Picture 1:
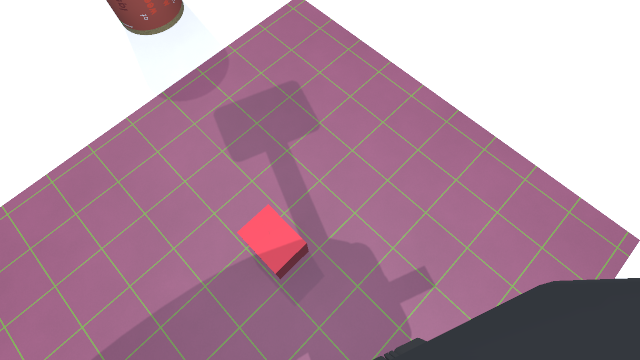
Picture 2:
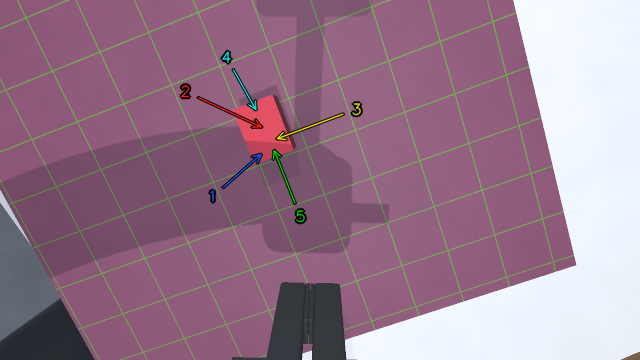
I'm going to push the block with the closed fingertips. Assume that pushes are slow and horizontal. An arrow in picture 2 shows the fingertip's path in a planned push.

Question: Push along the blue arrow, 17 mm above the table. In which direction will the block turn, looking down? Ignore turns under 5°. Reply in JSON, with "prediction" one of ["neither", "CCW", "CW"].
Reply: {"prediction": "CCW"}
